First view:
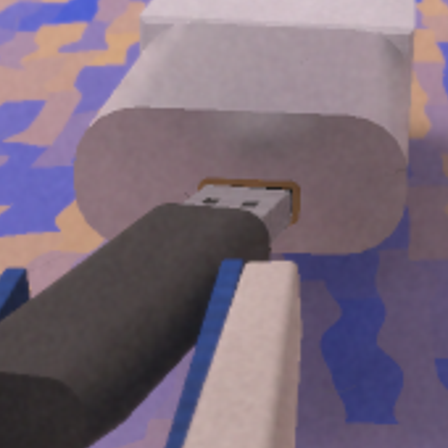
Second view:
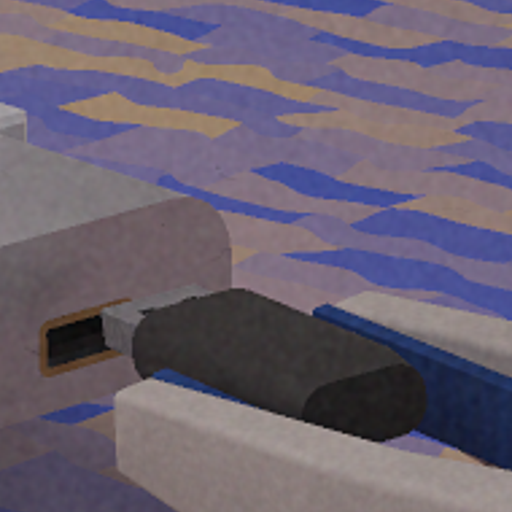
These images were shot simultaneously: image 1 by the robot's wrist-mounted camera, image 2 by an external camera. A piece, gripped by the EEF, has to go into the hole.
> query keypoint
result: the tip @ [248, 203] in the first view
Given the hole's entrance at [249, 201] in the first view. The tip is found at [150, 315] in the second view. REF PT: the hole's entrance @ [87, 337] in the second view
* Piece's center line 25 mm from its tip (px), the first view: [155, 286]
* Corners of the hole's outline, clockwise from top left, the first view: [205, 184], [292, 187], [291, 218], [205, 215]
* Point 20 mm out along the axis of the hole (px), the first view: [224, 279]
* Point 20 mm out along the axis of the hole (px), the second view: [204, 380]
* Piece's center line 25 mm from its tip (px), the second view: [251, 360]
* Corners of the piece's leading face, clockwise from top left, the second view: [99, 308], [195, 283], [200, 321], [105, 347]
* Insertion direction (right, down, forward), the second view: [-0.60, -0.29, 0.75]
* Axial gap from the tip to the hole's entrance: 9.5 mm
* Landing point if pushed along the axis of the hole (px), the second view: [95, 295]
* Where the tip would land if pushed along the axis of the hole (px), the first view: [259, 171]

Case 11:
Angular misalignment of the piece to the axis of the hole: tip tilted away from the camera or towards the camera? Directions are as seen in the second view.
Away

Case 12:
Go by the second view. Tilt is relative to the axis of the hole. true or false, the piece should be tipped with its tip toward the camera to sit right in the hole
true

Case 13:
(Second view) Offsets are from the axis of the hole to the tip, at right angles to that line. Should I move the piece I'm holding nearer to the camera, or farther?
I should move it farther.

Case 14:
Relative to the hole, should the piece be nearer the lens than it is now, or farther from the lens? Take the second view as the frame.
Farther

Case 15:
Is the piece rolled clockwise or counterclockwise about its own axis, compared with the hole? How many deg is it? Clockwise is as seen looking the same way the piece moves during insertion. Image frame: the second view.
4 degrees counterclockwise

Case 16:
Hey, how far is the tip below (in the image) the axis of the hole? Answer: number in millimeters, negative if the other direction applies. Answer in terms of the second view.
-4.8

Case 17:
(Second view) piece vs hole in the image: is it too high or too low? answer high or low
high
